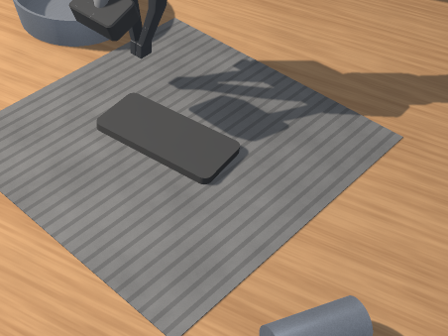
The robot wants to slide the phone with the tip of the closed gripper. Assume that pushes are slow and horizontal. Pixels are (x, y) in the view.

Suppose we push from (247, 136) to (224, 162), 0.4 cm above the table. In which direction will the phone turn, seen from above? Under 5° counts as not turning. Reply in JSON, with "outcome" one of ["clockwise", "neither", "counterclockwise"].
{"outcome": "clockwise"}
